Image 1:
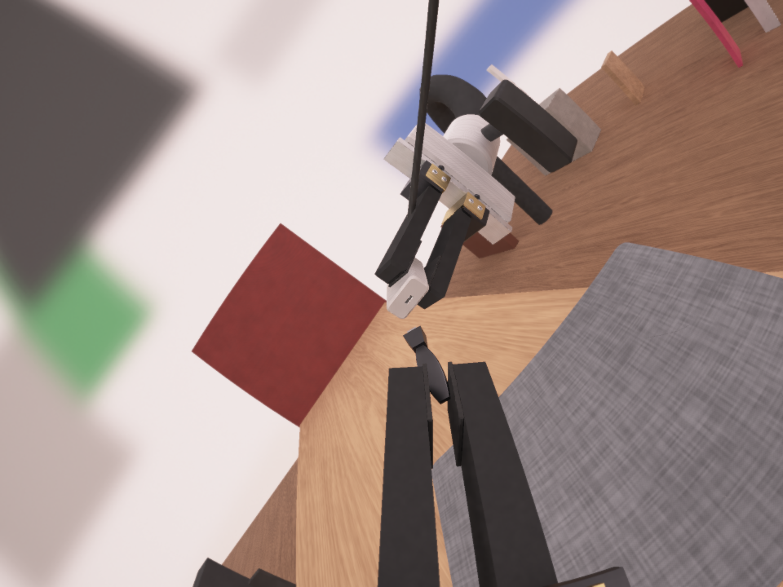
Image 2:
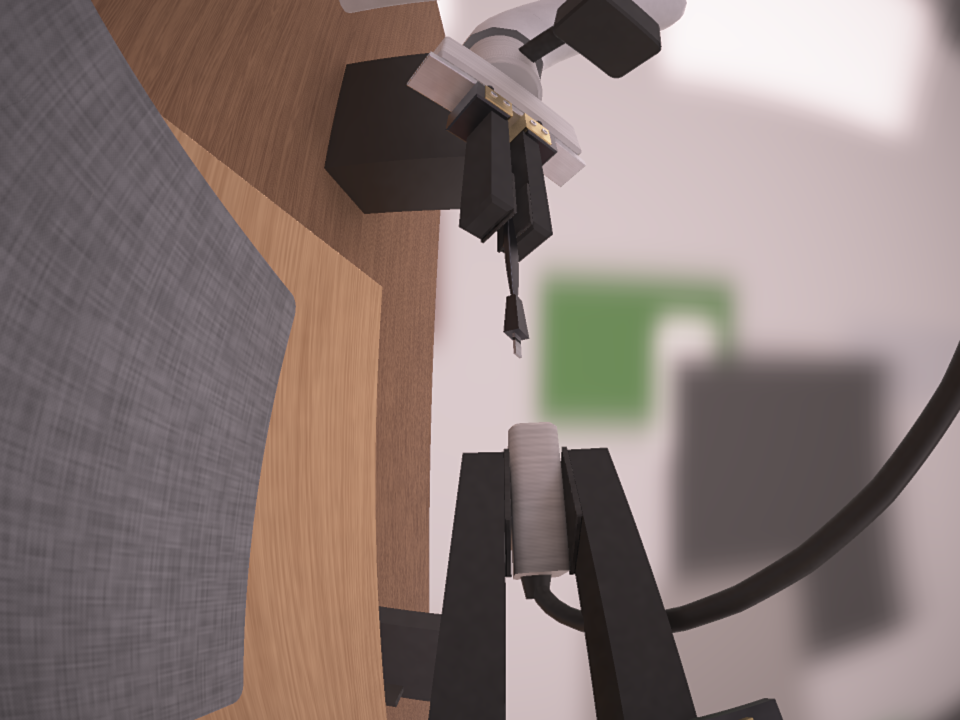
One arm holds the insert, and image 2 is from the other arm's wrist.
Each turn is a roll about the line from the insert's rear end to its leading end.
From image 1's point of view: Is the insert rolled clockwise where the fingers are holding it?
No
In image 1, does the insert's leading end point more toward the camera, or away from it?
Away
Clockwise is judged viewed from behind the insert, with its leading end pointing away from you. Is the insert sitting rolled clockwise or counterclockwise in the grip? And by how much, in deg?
Counterclockwise, 25 degrees
